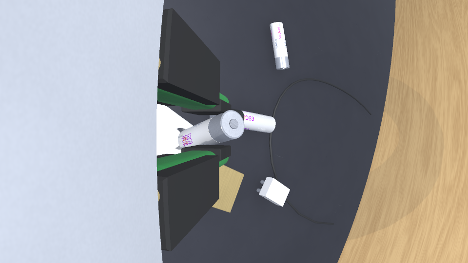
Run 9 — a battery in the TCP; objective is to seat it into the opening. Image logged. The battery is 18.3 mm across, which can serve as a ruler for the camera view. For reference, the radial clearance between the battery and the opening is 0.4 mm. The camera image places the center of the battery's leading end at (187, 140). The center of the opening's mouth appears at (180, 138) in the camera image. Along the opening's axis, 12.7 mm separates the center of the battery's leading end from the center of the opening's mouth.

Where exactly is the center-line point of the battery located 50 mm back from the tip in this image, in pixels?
(220, 128)
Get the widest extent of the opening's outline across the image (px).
22 px
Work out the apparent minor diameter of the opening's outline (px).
20 px
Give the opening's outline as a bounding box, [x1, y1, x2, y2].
[170, 127, 190, 149]
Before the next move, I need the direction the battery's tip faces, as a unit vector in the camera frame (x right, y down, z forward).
[-0.58, 0.19, 0.79]
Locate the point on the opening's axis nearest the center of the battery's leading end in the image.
(186, 139)
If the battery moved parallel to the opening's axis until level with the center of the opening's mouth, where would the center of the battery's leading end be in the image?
(181, 140)
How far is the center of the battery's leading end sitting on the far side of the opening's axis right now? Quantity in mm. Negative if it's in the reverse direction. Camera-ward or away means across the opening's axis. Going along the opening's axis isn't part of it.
1
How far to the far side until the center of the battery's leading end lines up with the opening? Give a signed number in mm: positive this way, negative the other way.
-1
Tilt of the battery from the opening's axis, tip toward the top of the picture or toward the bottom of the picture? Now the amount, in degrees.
Down, 10.8°
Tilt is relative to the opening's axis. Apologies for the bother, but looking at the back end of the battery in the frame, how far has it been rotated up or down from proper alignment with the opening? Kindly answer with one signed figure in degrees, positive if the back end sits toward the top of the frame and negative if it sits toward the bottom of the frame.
+10.8°
